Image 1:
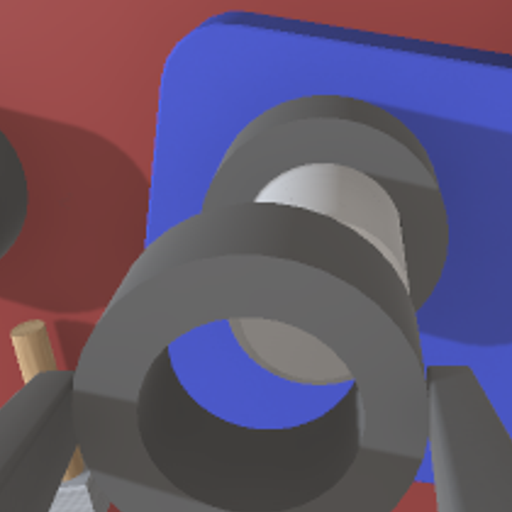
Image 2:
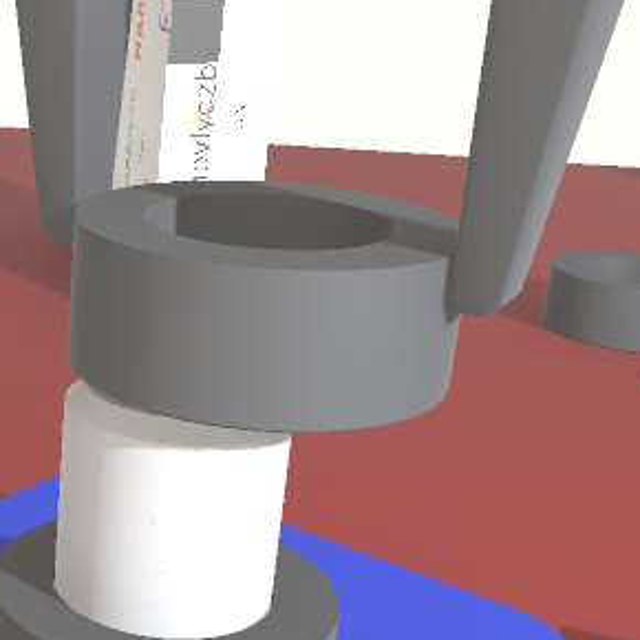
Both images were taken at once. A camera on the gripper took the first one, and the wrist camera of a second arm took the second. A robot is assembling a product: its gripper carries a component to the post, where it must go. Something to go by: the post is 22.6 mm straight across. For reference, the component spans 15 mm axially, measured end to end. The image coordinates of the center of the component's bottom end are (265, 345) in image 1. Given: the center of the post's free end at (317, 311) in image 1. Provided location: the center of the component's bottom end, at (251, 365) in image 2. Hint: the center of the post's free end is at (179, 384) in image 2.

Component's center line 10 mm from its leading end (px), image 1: (255, 393)
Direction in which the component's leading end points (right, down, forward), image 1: [0.02, -0.30, 0.95]
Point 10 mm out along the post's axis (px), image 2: (187, 288)
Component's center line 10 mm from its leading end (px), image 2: (262, 266)
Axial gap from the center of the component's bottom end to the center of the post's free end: 2.5 mm
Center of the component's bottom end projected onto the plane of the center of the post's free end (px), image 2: (249, 389)
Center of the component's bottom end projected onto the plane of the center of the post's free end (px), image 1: (267, 335)
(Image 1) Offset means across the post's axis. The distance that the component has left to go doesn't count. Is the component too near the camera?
No
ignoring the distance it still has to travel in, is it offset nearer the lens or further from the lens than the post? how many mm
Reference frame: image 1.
further from the lens, 4.0 mm
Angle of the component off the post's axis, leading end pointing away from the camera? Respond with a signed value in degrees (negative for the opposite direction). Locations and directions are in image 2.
0
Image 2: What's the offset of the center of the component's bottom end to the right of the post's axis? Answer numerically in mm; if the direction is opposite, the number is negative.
+6.8
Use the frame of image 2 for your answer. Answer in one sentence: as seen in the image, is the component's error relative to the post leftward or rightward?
Its error is rightward.
